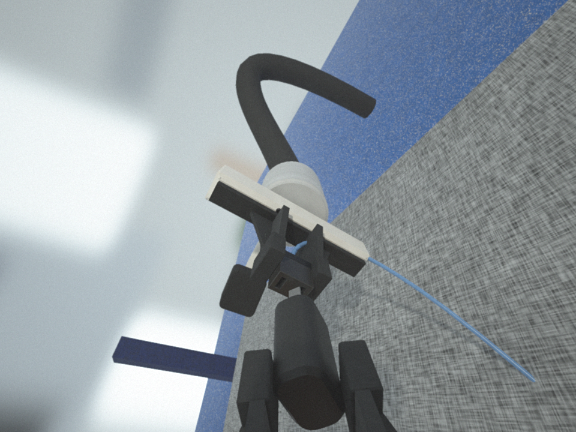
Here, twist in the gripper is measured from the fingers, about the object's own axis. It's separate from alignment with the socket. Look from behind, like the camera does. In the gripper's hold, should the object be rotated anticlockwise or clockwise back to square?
It should be rotated clockwise by 20 degrees.
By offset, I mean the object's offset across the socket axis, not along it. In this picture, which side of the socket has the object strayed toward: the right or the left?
It has strayed toward the right.
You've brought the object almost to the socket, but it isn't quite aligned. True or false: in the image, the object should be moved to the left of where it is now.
True
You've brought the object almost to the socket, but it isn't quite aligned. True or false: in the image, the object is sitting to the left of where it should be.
False
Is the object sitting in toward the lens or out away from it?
out
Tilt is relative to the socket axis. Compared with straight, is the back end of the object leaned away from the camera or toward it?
Toward the camera
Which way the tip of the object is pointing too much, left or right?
It points too much to the left.
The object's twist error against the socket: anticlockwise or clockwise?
The twist error is clockwise.
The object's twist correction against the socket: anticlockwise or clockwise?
The twist correction is anticlockwise.
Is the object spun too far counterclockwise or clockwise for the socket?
Clockwise
